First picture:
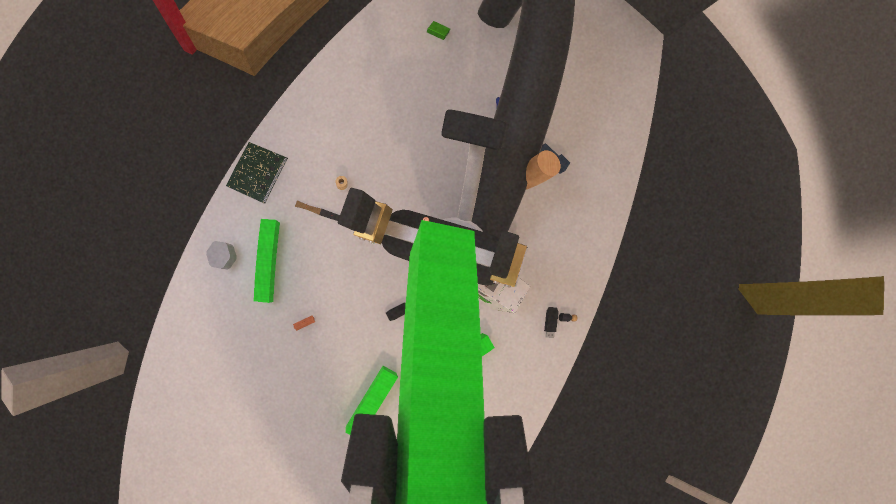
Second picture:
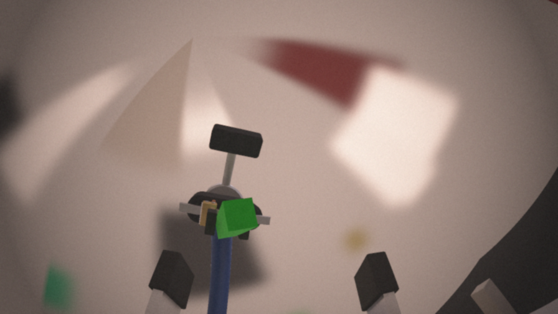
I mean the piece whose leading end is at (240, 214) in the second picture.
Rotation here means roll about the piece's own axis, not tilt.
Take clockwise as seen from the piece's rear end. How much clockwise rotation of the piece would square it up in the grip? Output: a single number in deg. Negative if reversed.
-17
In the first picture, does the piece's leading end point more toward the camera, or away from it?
Away
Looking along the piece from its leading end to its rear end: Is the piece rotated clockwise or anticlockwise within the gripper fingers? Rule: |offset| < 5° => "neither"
Anticlockwise
